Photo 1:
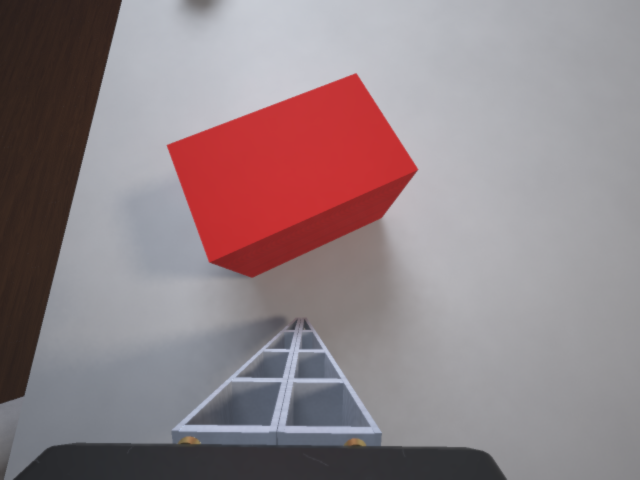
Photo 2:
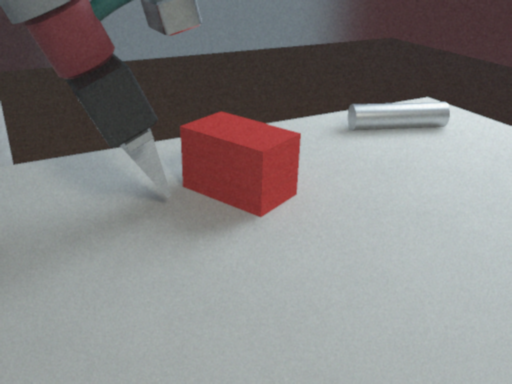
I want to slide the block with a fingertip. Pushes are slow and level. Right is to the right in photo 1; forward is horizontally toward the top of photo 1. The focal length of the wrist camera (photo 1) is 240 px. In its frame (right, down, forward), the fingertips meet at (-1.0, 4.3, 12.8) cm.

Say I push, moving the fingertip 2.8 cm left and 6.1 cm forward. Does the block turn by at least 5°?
Yes.
